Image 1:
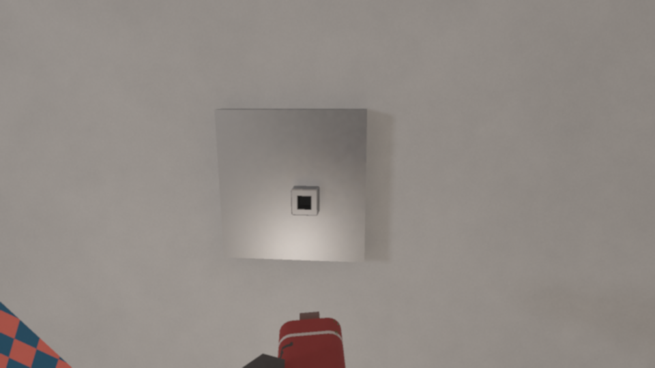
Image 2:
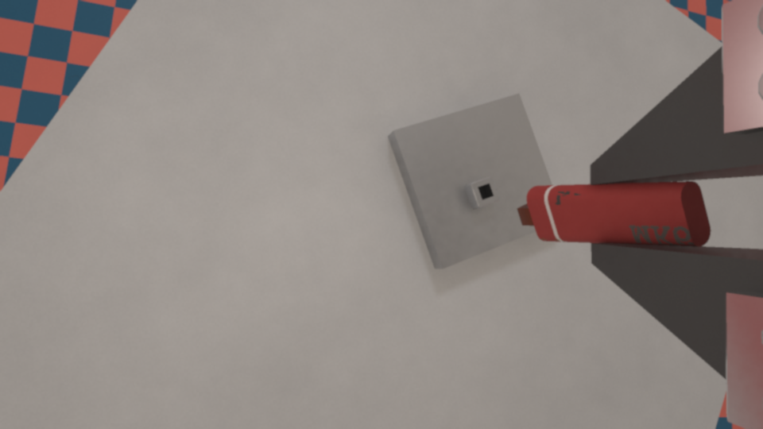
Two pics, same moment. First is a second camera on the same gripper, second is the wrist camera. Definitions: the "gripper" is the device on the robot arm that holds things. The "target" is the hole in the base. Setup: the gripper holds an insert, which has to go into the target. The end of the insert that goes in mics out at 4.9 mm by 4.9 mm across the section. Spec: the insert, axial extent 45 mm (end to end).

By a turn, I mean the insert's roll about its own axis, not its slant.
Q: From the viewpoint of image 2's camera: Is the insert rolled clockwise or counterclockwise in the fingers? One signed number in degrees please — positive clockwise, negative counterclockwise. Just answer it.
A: -21

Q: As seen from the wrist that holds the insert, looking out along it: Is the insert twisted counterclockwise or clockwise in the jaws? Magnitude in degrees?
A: counterclockwise, 21 degrees

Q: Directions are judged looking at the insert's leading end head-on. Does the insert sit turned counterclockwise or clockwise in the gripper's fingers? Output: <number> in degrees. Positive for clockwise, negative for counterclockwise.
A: 21

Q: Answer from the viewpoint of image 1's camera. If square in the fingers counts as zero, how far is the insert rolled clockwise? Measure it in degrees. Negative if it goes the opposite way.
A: -21

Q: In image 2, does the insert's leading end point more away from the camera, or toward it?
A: away
